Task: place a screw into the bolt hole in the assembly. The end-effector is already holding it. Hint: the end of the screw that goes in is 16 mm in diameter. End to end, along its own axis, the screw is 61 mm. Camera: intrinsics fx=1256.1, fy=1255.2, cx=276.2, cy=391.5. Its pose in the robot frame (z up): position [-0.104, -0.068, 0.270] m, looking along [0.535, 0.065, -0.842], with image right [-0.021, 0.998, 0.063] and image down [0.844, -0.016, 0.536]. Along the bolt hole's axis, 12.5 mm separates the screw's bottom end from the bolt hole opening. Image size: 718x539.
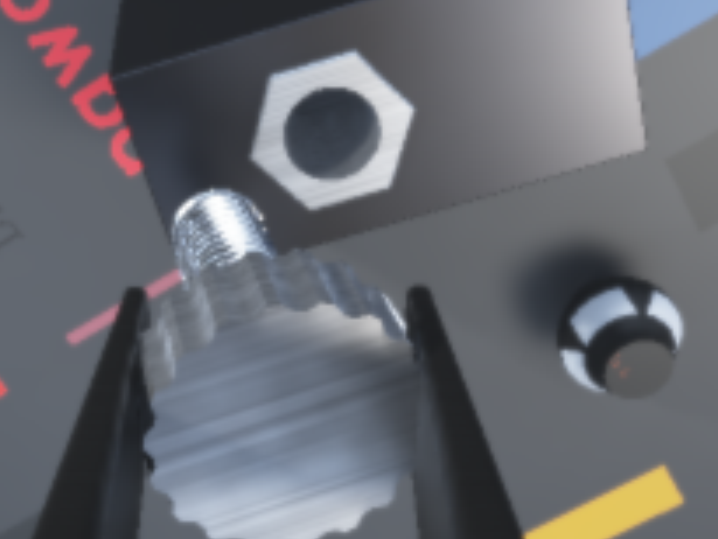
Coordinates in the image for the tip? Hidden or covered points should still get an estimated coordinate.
[216, 230]
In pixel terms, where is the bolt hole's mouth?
[332, 134]
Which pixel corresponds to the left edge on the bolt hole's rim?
[283, 142]
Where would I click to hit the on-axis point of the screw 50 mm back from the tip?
[274, 386]
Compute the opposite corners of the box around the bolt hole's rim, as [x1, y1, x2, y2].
[283, 86, 380, 180]
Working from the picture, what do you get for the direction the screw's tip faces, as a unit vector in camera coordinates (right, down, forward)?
[-0.20, -0.53, 0.82]
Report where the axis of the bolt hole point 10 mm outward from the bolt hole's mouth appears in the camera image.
[338, 156]
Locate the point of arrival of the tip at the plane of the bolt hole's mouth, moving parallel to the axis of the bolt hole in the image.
[215, 200]
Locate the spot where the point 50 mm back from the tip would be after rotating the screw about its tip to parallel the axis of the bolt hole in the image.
[224, 387]
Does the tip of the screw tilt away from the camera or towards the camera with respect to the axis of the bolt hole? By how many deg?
towards, 2°
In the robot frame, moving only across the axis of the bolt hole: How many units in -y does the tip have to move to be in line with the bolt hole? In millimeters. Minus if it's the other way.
-20.4
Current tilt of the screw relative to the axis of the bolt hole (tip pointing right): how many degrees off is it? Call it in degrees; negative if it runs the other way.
-8
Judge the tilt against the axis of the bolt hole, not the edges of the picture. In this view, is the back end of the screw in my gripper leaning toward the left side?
No
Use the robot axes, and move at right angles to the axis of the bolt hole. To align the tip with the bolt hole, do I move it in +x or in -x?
-x
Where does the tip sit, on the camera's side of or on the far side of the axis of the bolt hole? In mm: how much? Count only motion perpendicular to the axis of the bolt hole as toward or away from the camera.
far side, 8.8 mm
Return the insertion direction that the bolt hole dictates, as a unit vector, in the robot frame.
[0.00, 0.00, -1.00]
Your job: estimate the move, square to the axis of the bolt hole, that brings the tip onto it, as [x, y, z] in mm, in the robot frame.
[-12.3, 20.4, 0.0]
